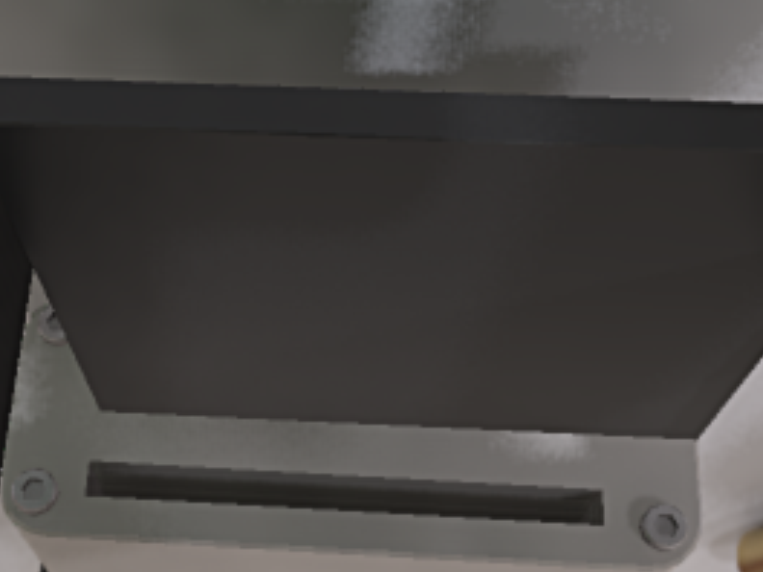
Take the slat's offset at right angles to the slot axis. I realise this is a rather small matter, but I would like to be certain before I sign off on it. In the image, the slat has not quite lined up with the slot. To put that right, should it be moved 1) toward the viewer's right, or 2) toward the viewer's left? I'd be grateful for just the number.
2
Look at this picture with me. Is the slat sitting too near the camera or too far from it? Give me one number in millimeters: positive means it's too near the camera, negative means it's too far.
-3 mm
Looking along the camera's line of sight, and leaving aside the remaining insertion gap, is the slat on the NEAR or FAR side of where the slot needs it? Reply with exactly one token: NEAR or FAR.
FAR
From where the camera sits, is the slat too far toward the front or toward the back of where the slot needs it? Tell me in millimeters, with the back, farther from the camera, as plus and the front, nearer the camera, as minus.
+3 mm
